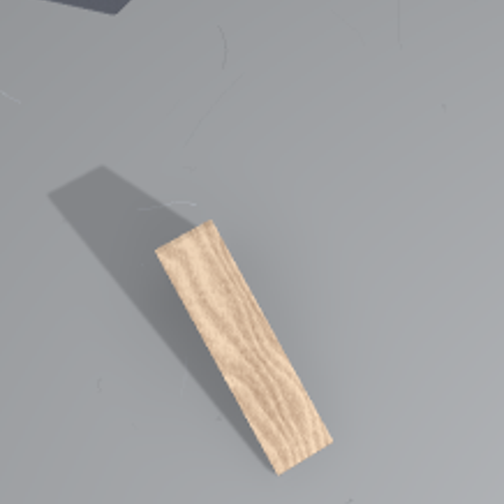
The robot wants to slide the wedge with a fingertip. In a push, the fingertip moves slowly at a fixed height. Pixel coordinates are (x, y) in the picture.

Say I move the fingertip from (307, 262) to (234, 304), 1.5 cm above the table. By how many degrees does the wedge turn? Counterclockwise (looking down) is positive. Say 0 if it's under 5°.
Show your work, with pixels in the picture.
In the picture, it goes mostly left.
The center of mass is at (229, 320).
The push's line passes above the center of mass.
Pushing left, above the center of mass, turns it counterclockwise.
Answer: 12
